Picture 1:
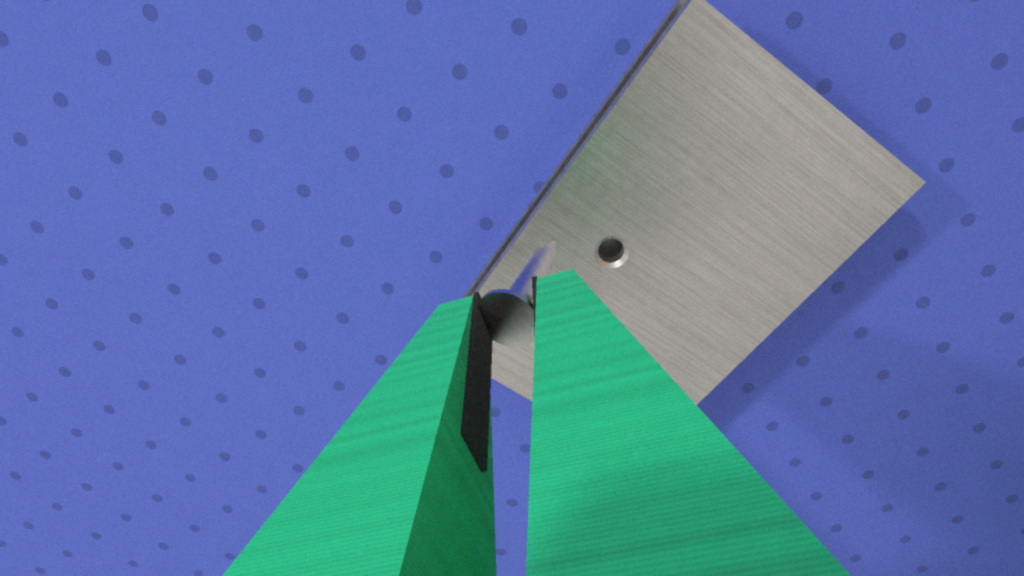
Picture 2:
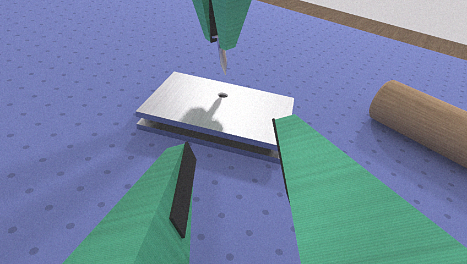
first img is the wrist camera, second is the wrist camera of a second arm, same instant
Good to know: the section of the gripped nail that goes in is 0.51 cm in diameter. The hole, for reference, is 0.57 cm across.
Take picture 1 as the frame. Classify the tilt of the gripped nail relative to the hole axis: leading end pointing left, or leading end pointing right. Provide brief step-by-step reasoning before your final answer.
Leading end at (553,242)
20 mm back along its center line: (520,297)
If it were straight, that would be at (556,285)
The difference has a component of 38.5 px left
At about 5.81 px/mm, that's 38.5 / 5.81 = 6.6 mm
Its back end leans asin(6.6 / 20) = 19° that way, so its leading end points right
So: Right
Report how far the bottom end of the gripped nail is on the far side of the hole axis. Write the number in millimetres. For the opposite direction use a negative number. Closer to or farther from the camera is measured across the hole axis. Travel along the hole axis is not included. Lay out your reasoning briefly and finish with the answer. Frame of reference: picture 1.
Picture 1: leading end at (553,242), hole at (611,252)
Picture 2: leading end at (225,74), hole at (222,95)
Let g be the gap along the axis, d the offset away from picture 1's camera, and s the offset to the right in picture 1
s ≈ -11.3 mm
In picture 1 it looks -5.2 mm out along the axis: 0.4 g + 0.91 d + 0.1 s = -5.2
In picture 2 it looks 14.3 mm out along the axis: 0.88 g - 0.28 d - 0.39 s = 14.3
Solving: g = 8.6 mm, d = -8.3 mm
So: -8.3
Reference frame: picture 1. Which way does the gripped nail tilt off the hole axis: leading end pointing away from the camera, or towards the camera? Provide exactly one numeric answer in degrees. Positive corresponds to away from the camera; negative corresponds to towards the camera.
-5
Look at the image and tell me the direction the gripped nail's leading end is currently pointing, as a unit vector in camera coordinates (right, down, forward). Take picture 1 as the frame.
[0.34, -0.54, 0.77]
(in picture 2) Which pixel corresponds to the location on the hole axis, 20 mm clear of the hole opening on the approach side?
(226,68)
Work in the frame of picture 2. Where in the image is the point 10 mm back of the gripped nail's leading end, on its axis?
(223,60)
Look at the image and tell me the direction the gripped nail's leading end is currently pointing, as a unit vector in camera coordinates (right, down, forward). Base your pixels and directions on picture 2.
[0.13, 0.92, 0.37]
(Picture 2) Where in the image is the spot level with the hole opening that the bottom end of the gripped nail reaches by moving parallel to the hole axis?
(224,85)
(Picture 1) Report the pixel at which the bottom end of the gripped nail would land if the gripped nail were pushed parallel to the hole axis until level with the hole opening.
(552,227)
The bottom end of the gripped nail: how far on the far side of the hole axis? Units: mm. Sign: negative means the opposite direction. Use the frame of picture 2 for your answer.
14.0
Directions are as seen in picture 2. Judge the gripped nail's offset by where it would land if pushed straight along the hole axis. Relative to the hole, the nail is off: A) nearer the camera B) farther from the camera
B
